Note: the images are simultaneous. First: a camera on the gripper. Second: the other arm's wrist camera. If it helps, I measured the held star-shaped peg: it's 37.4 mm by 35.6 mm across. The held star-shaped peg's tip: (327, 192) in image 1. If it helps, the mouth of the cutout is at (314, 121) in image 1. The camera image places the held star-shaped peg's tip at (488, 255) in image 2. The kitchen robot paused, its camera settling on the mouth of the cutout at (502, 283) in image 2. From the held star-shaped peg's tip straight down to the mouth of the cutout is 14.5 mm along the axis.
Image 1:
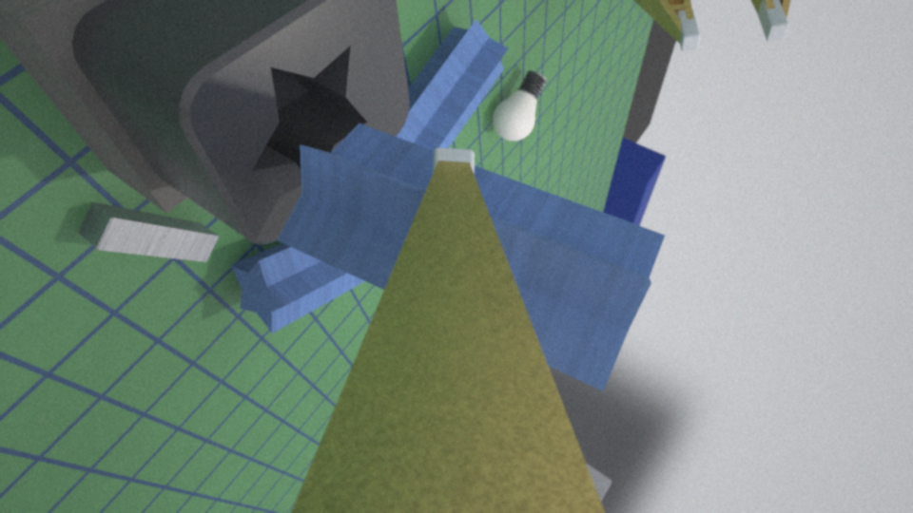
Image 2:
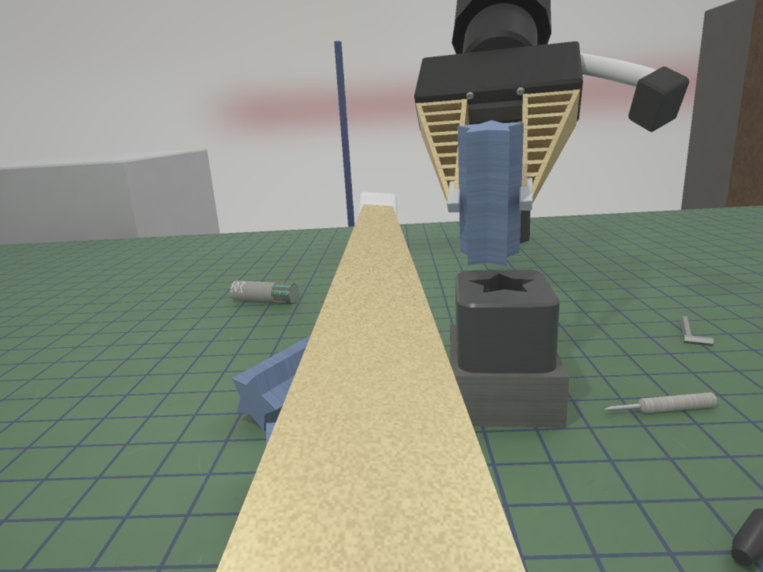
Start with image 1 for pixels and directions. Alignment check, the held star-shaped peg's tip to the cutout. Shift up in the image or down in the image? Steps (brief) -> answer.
Tip at (327, 192), cutout at (314, 121)
Gap along the axis ≈ 14.5 mm
Pushed straight in, it lands at (288, 168)
Its miss has a component of 53.9 px down in the image
Scale that way ≈ 3.76 px/mm
Offset = 53.9 / 3.76 = 14.3 mm
Answer: up
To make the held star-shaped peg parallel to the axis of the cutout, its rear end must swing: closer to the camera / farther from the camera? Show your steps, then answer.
If it were straight, the held star-shaped peg would be seen about 54° from end-on
It's seen about 59° from end-on
Its rear end leans 59 - 54 = 5° farther from the camera, so its tip points closer to the camera
Answer: closer
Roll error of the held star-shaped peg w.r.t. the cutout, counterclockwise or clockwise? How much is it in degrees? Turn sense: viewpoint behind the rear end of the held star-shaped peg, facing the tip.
clockwise, 8 deg
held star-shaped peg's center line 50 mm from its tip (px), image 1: (504, 266)
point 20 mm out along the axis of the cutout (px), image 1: (370, 151)
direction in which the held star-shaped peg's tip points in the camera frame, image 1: [-0.89, -0.37, 0.28]
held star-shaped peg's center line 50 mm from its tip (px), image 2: (489, 178)
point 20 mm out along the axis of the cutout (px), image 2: (502, 251)
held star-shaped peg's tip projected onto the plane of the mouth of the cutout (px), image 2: (488, 277)
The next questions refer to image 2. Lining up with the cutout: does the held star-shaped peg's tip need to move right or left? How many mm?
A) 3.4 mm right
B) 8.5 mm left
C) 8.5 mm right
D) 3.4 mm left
C
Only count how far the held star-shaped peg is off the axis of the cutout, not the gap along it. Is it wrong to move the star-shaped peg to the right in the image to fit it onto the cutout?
No
